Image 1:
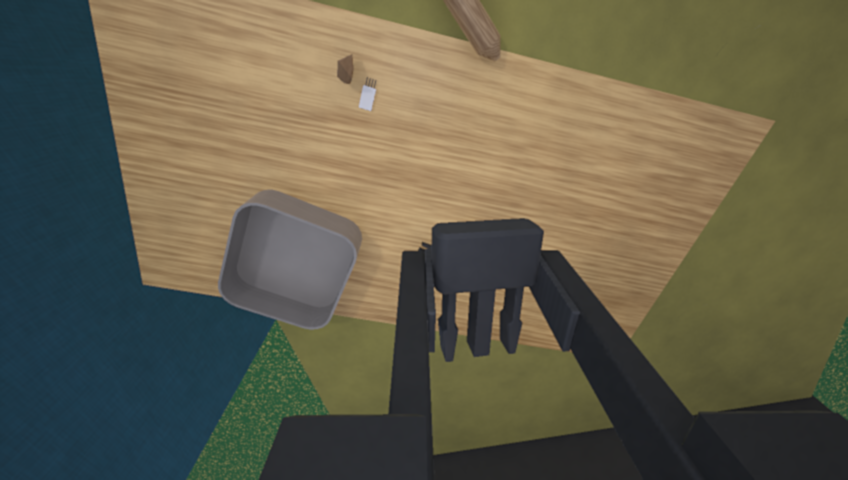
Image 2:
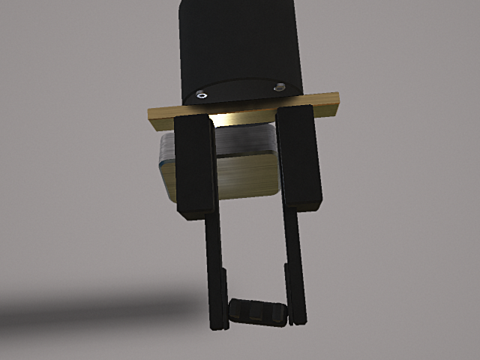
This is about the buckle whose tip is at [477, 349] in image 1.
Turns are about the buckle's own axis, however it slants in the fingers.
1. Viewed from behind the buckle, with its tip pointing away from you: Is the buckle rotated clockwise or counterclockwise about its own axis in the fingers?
Counterclockwise

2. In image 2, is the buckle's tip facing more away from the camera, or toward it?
Toward
